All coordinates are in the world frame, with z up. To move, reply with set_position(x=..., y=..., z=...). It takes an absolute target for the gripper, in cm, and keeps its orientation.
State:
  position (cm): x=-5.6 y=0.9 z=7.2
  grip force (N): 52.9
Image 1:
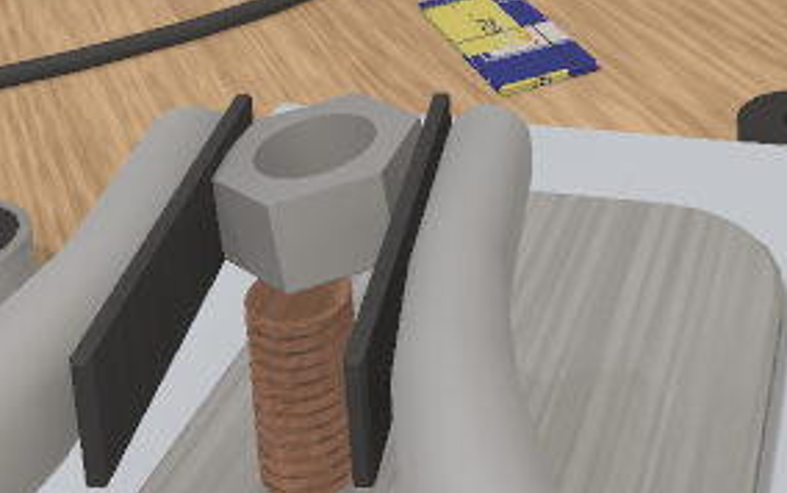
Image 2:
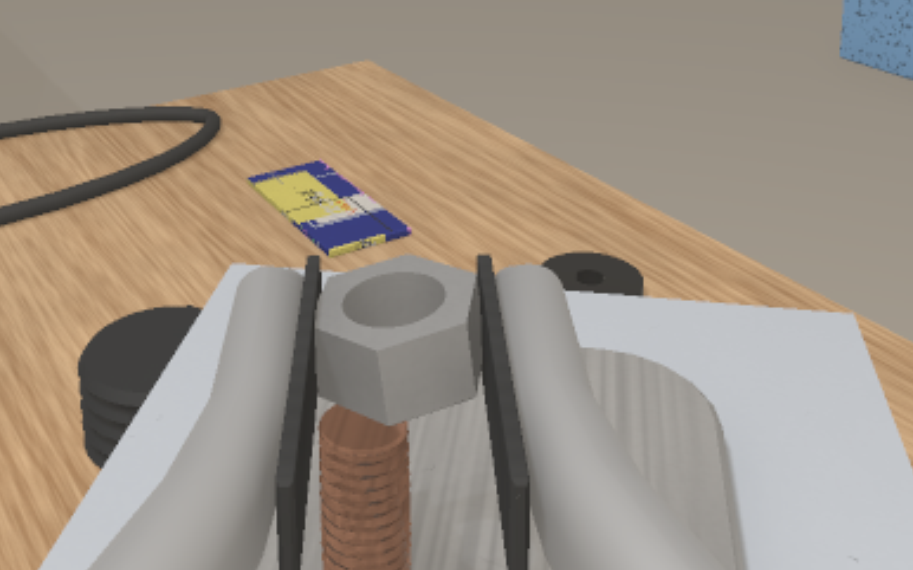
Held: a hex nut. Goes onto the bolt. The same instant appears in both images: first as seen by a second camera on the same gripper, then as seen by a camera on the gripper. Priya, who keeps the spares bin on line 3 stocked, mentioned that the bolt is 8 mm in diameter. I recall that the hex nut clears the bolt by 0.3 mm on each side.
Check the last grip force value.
52.9 N

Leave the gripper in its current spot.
set_position(x=-5.6, y=0.9, z=7.2)

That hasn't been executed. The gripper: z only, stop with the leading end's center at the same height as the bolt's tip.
set_position(x=-5.6, y=0.9, z=6.6)
